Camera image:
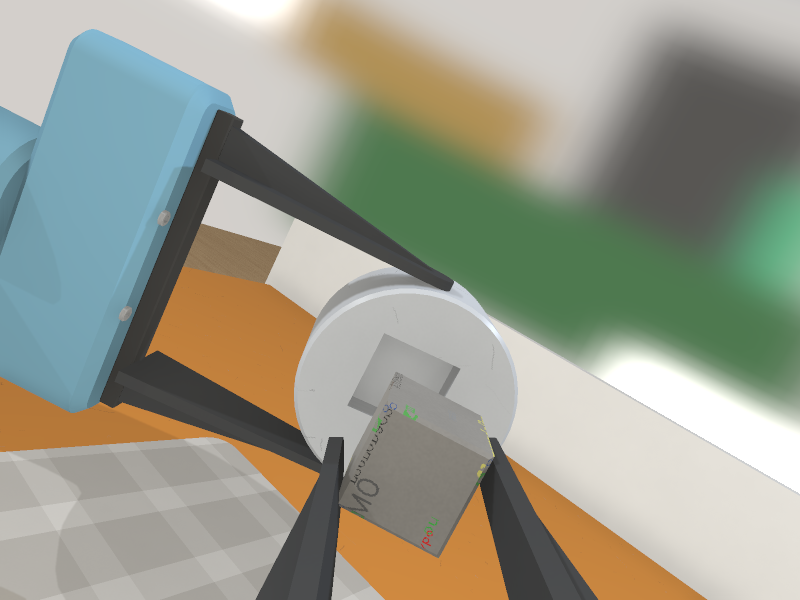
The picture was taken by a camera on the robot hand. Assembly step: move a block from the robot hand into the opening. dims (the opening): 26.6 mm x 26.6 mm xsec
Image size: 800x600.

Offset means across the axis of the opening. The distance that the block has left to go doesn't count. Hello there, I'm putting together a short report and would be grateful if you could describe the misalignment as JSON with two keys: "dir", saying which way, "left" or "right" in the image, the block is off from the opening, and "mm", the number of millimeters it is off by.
{"dir": "right", "mm": 2.2}

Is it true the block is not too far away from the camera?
No

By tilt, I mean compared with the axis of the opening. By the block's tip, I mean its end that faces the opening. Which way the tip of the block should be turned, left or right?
It should be turned to the left.

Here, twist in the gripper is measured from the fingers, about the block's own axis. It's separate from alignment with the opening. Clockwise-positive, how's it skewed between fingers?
+26°

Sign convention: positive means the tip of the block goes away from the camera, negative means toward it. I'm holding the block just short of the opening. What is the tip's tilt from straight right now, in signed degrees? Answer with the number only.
10
